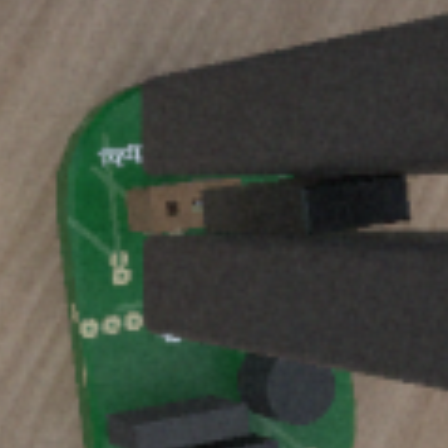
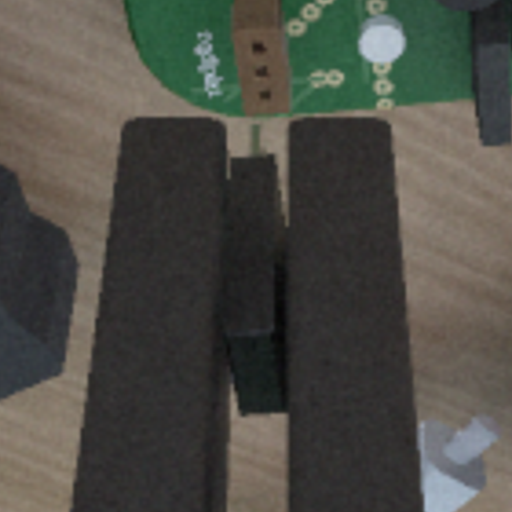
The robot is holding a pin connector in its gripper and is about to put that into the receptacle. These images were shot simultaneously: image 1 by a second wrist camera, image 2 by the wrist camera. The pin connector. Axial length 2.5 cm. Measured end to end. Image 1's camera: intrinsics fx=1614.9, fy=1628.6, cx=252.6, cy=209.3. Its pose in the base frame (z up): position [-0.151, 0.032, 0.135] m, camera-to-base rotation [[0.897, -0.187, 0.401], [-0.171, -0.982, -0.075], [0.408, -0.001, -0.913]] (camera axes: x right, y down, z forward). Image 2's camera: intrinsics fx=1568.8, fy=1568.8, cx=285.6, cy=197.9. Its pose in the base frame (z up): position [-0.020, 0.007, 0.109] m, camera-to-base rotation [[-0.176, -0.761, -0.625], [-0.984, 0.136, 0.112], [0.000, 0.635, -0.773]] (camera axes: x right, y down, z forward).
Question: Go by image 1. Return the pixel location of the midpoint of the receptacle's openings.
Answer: (198, 205)
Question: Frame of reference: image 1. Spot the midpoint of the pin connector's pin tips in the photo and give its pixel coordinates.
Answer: (223, 204)
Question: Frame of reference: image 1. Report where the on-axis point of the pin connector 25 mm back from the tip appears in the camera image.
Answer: (355, 203)
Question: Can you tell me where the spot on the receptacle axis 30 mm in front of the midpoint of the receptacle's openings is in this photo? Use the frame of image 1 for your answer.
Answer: (349, 203)
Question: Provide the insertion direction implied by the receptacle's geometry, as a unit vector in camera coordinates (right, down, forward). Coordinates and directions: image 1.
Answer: [-0.41, 0.00, 0.91]
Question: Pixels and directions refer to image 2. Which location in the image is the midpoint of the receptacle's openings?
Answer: (261, 72)
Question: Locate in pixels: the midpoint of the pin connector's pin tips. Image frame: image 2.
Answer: (260, 151)
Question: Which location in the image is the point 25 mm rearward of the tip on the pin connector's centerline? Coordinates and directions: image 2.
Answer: (256, 371)
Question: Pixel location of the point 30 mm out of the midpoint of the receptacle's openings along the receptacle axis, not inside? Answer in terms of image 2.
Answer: (256, 311)
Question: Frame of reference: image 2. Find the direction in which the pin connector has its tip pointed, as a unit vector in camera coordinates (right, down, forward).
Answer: [0.00, -0.64, 0.77]
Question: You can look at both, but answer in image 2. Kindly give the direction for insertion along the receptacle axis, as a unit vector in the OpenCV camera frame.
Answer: [0.00, -0.63, 0.77]
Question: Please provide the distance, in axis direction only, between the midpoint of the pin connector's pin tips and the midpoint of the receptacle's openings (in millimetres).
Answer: 9 mm
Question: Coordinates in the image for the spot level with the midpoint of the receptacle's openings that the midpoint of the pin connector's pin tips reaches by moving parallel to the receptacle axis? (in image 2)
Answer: (261, 86)
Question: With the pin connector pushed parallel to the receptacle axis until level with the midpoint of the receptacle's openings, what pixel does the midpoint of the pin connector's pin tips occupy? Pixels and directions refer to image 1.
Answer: (183, 205)
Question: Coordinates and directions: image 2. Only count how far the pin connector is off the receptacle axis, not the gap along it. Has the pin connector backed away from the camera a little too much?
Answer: Yes
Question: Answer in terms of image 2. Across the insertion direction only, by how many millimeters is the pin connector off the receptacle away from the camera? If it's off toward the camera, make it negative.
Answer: +1 mm
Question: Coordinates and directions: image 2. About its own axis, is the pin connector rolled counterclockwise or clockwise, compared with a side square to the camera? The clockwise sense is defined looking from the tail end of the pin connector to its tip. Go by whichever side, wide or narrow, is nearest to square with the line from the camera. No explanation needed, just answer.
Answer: Counterclockwise
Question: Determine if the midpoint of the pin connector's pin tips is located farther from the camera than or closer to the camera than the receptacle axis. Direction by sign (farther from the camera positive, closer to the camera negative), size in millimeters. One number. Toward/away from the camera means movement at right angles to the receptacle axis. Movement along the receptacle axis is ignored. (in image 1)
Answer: -1
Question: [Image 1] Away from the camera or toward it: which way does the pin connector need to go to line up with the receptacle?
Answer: away
